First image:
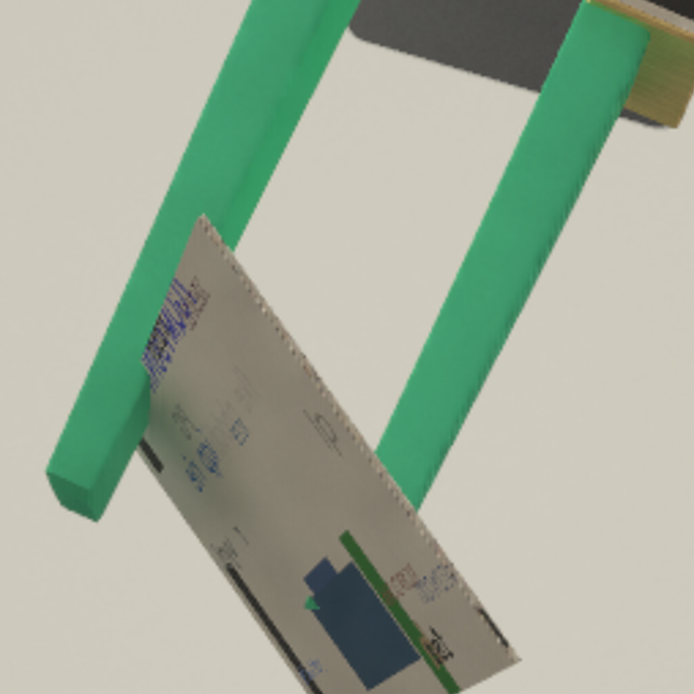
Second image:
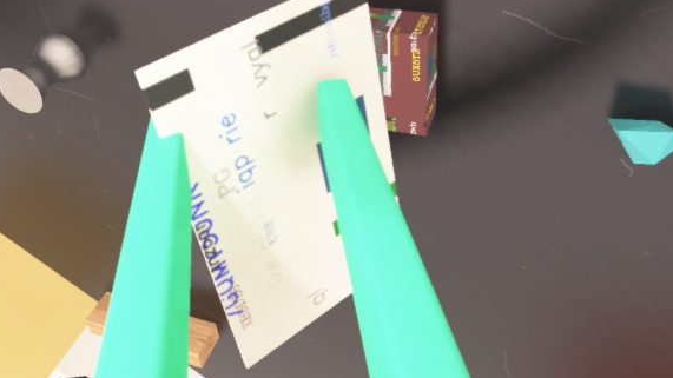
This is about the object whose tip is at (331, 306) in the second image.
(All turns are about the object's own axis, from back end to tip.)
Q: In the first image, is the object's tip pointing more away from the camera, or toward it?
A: toward
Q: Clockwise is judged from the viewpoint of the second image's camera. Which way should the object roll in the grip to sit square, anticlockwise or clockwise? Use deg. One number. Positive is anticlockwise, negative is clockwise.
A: -29.1
